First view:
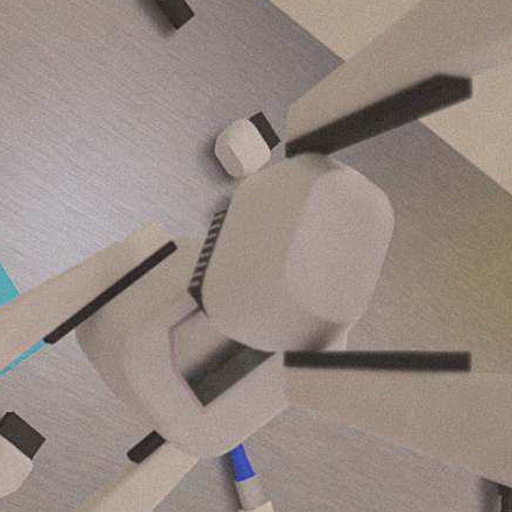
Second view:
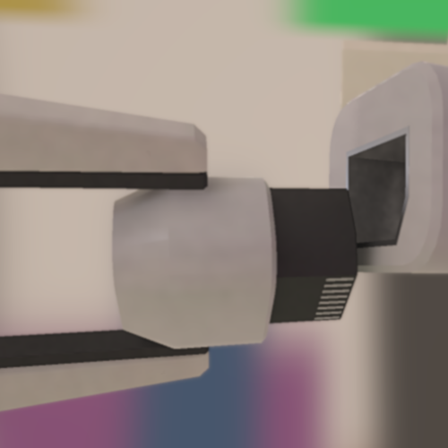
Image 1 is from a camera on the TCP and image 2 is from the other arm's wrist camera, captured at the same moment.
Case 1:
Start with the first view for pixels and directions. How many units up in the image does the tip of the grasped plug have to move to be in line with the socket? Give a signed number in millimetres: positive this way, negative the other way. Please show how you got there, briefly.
Leading end at [234, 268], socket at [228, 339]
Gap along the axis ≈ 1.7 mm
Pushed straight in, it lands at [230, 267]
Its miss has a component of 70.9 px up in the image
Scale that way ≈ 6.66 px/mm
Offset = 70.9 / 6.66 = 10.6 mm
So: -10.6
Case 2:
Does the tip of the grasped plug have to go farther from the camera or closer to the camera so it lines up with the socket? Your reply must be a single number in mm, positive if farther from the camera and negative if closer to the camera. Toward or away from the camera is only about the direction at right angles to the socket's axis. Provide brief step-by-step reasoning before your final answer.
The first view: leading end at [234, 268], socket at [228, 339]
The second view: leading end at [343, 261], socket at [374, 193]
Let g be the gap along the axis, d the offset away from the first view's camera, and s the offset downward in the first view
s ≈ -10.7 mm
In the first view it looks -2.6 mm out along the axis: 0.35 g + 0.93 d + 0.11 s = -2.6
In the second view it looks 3.7 mm out along the axis: 0.91 g + 0.32 d - 0.26 s = 3.7
Solving: g = 1.8 mm, d = -2.2 mm
So: +2.2
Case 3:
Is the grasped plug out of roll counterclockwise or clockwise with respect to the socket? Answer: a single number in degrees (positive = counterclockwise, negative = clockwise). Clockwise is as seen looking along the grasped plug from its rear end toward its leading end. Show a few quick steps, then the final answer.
Across its leading end, its midline runs from [215, 322] to [253, 214]
Matched to the socket, that would run from [191, 302] to [276, 234]
So it's rolled about 32° counterclockwise
So: +32
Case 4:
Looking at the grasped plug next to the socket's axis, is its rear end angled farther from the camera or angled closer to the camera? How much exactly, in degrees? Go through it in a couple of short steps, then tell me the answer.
Leading end at [234, 268]
20 mm back along its center line: [304, 253]
If it were straight, that would be at [289, 273]
The difference has a component of 11.1 px farther from the camera
At about 7.36 px/mm, that's 11.1 / 7.36 = 1.5 mm
Its rear end leans asin(1.5 / 20) = 4° that way, so its leading end points closer to the camera
So: farther, 4°
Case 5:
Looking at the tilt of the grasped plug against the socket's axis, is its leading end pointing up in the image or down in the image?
down
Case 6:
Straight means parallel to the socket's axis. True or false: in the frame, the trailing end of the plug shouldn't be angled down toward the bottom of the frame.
False
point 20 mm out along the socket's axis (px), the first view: [281, 357]
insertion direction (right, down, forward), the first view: [-0.25, -0.11, 0.96]
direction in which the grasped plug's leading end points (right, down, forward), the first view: [-0.35, 0.01, 0.94]
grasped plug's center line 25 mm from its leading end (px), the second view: [148, 266]
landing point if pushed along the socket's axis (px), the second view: [354, 261]
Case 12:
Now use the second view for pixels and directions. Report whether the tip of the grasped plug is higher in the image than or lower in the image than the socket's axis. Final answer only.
lower
